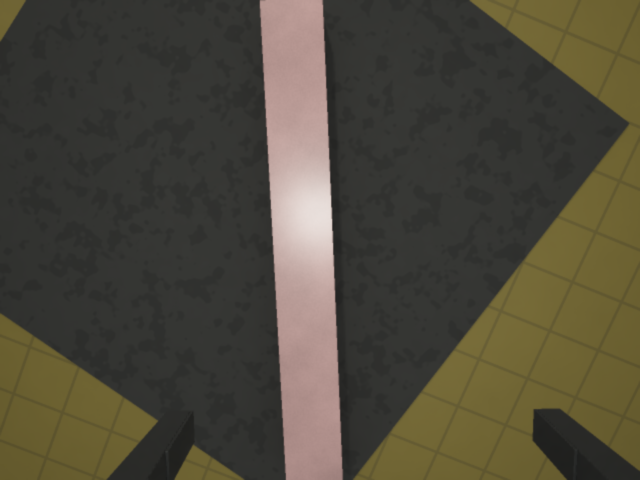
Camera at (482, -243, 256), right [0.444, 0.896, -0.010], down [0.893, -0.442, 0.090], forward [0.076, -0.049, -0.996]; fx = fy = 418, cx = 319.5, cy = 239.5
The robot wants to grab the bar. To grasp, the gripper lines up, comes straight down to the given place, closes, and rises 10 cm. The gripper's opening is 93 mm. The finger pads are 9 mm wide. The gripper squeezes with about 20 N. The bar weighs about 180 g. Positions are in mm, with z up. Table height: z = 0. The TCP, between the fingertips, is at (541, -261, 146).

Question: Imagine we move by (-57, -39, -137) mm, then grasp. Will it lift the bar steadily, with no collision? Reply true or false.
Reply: false

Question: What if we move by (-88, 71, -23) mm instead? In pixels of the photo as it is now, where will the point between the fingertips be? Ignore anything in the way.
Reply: (439, 42)

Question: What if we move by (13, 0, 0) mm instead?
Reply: (383, 466)

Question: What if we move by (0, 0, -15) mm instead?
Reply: (358, 399)

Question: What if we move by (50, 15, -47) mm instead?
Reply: (442, 455)

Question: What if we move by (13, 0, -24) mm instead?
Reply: (373, 420)
